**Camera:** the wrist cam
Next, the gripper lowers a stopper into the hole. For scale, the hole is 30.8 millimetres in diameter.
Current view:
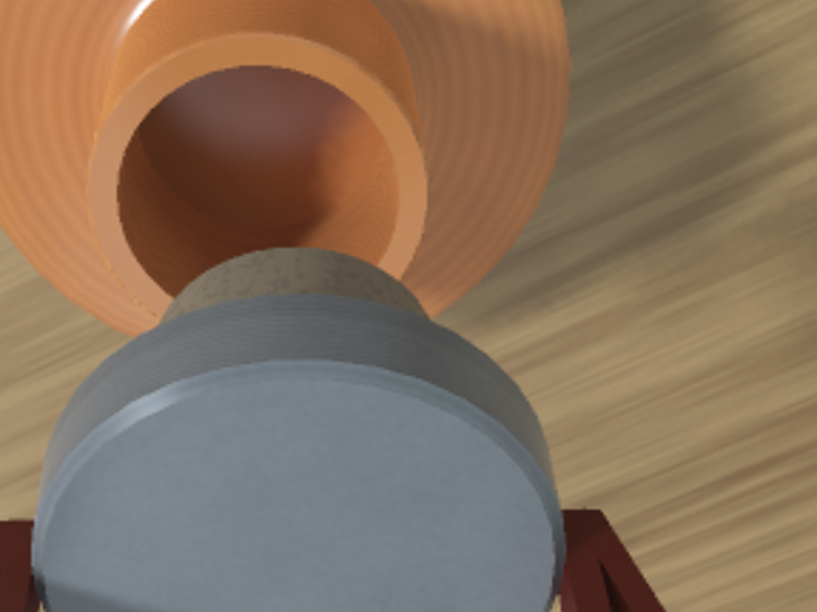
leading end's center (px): (295, 367)
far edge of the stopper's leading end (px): (292, 474)
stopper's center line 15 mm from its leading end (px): (297, 477)
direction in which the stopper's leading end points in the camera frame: [-0.01, -0.63, 0.77]
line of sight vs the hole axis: 24°
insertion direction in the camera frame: [-0.01, -0.52, 0.86]
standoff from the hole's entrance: 34.5 mm
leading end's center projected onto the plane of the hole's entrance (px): (294, 208)
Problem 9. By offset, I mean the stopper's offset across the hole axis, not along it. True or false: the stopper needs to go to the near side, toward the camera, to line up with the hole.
True
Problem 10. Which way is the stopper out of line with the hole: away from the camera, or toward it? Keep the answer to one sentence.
It is out of line away from the camera.
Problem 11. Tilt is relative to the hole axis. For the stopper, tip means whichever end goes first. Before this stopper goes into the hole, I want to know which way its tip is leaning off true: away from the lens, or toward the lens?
Toward the lens
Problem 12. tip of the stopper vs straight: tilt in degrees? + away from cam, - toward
-8°
